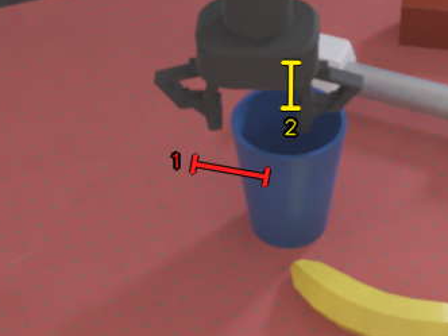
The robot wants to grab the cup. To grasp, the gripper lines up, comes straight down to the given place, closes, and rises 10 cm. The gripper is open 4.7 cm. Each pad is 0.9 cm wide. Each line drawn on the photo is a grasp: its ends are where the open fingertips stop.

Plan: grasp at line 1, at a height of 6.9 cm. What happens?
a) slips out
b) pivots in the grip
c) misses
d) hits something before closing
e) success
d
